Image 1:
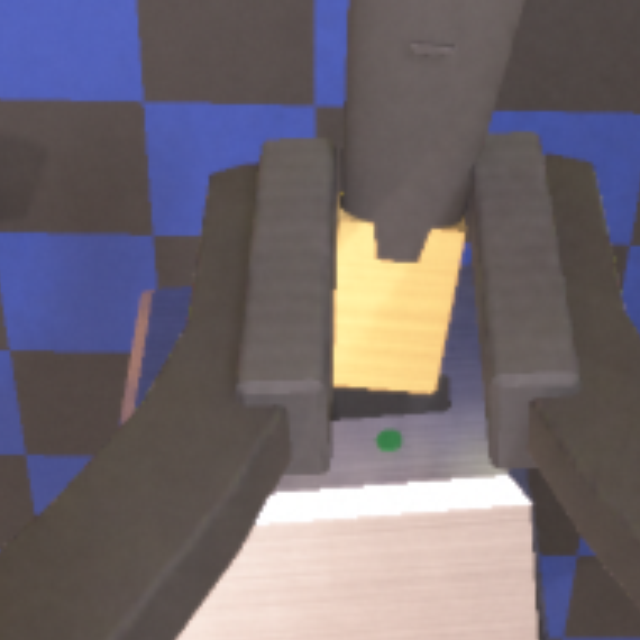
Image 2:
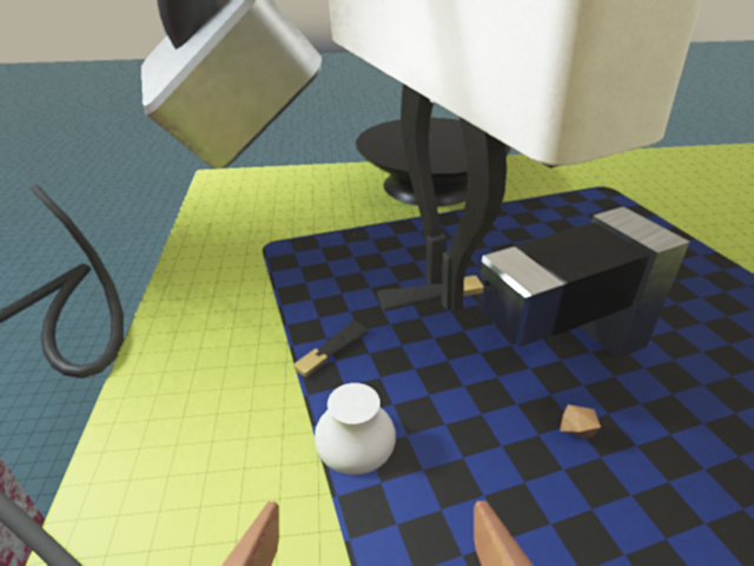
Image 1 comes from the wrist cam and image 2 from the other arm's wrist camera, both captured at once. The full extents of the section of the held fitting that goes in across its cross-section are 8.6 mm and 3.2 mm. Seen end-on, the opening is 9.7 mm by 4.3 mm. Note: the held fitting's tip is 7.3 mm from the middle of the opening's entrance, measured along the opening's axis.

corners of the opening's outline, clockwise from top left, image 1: x=327, y=383, x=448, y=373, x=451, y=411, x=326, y=421
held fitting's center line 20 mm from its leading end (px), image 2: x=434, y=291
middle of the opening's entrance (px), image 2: x=491, y=288
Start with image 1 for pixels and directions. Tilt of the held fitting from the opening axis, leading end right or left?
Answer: left
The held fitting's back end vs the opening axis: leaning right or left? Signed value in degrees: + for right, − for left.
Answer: 12
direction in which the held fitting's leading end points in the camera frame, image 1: [-0.13, 0.79, 0.60]
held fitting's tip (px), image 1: x=376, y=374
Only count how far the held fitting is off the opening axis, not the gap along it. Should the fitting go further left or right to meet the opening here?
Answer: right
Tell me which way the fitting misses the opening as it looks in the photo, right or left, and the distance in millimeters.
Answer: Left, 0.7 millimeters
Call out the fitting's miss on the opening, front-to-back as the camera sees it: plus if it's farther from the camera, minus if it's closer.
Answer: -5.0 mm
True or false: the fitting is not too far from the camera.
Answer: True
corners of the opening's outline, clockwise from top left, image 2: x=485, y=279, x=498, y=290, x=497, y=298, x=484, y=286
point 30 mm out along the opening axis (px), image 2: x=432, y=307
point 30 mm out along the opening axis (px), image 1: x=346, y=78
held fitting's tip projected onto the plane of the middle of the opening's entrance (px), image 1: x=386, y=444
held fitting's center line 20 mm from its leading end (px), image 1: x=411, y=150
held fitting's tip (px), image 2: x=479, y=284
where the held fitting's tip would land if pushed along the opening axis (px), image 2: x=493, y=279
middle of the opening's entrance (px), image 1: x=388, y=397
